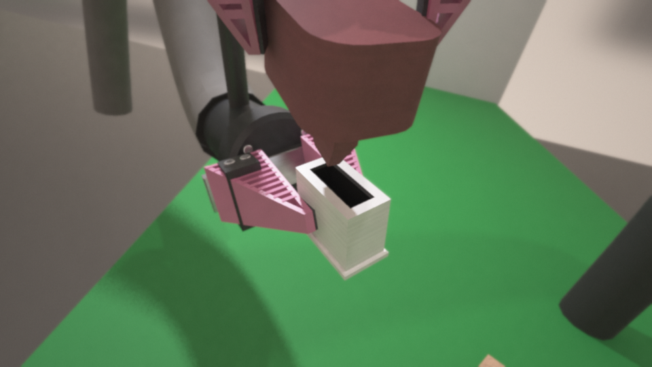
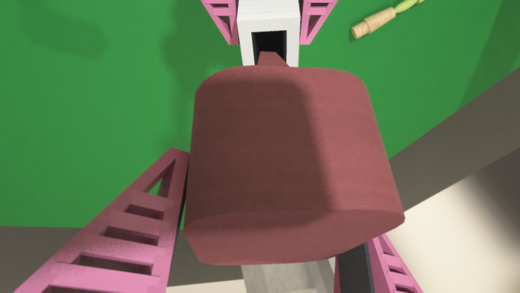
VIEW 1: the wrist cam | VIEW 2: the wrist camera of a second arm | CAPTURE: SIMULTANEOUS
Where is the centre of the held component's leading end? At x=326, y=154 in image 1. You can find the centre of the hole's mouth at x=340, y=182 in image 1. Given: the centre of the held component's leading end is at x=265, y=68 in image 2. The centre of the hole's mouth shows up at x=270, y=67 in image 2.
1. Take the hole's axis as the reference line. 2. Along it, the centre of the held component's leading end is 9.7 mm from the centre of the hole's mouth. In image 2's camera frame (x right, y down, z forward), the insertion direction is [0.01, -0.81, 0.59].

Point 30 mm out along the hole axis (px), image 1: x=341, y=115
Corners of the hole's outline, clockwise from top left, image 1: x=312, y=169, x=331, y=162, x=371, y=196, x=351, y=206
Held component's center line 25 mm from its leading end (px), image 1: x=333, y=98
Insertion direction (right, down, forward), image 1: [0.01, 0.78, 0.62]
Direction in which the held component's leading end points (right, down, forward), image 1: [-0.09, 0.73, 0.68]
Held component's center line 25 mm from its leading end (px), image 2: x=270, y=133
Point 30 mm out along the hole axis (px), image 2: x=271, y=131
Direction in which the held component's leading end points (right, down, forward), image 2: [-0.05, -0.87, 0.49]
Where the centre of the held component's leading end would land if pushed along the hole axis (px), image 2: x=265, y=50
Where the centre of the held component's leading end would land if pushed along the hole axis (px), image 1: x=326, y=174

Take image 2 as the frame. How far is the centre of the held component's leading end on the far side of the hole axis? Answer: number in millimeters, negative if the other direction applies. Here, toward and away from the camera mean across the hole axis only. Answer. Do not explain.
-8

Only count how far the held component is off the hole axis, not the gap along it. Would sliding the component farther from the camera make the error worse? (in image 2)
No

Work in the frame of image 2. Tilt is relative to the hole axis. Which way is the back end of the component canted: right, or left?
It's canted right.

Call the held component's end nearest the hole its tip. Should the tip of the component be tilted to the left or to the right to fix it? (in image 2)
The tip should be tilted to the right.

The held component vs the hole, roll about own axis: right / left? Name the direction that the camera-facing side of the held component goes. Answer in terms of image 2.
Right

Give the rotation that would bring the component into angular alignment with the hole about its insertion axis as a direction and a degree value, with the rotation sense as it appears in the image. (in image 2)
anticlockwise 10 deg

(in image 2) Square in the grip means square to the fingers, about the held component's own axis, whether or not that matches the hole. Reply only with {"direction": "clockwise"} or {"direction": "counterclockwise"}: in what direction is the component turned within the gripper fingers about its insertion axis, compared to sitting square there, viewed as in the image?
{"direction": "counterclockwise"}

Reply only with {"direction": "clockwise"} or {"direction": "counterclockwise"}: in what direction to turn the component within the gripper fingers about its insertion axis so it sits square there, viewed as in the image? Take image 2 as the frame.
{"direction": "clockwise"}

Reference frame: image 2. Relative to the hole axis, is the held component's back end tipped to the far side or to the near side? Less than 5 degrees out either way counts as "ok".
Far side

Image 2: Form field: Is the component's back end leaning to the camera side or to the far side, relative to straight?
The back end leans 7° to the far side.
